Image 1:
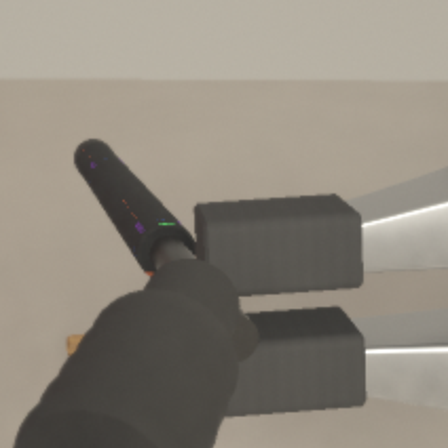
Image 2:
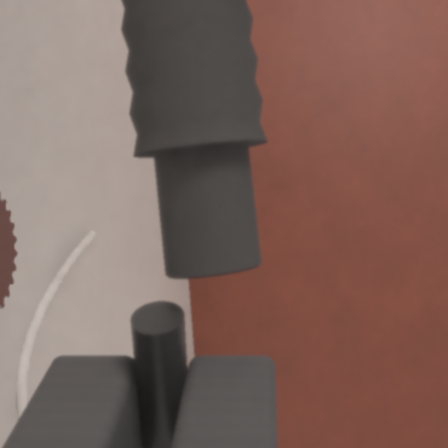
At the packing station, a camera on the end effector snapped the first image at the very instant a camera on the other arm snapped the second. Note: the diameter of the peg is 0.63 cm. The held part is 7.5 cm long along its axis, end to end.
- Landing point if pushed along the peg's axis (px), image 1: (188, 297)
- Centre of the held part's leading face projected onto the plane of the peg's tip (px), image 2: (214, 288)
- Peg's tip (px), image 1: (235, 339)
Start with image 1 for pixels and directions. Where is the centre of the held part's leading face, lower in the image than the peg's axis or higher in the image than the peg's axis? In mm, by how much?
Higher, 5.9 mm
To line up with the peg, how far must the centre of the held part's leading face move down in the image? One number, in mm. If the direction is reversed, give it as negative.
+5.9
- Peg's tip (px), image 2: (157, 317)
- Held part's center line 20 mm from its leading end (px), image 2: (197, 112)
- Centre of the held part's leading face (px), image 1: (192, 303)
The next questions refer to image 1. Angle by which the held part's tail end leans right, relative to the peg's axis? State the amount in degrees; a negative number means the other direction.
-25
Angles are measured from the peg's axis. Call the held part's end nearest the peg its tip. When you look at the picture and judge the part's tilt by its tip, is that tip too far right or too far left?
The tip is too far right.
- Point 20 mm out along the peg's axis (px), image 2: (146, 159)
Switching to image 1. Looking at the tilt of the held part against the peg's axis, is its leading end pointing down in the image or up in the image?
Up
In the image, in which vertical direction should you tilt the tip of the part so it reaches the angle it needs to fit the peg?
Down
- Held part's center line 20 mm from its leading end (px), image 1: (150, 381)
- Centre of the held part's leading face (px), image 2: (214, 270)
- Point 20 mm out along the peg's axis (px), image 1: (281, 398)
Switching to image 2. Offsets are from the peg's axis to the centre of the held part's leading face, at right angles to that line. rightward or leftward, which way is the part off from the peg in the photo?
rightward
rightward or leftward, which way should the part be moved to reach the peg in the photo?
leftward
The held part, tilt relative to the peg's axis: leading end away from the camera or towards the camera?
Towards
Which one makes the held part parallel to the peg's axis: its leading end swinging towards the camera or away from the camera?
Away
